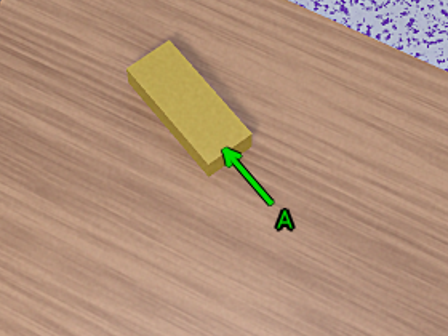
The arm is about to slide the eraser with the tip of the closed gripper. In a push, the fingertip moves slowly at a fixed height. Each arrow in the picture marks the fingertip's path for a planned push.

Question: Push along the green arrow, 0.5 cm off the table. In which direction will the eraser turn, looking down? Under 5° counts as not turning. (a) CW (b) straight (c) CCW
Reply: b
